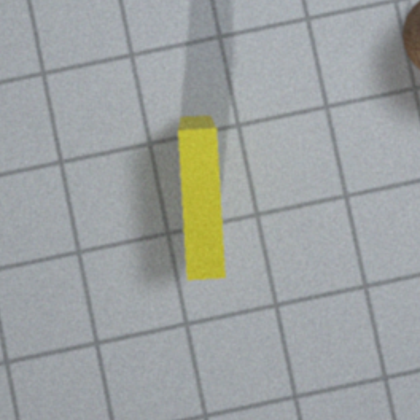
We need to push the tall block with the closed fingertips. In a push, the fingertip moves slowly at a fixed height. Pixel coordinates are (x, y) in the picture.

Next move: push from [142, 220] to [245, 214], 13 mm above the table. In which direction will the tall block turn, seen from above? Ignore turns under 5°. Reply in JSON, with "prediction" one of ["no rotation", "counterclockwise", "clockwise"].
{"prediction": "counterclockwise"}
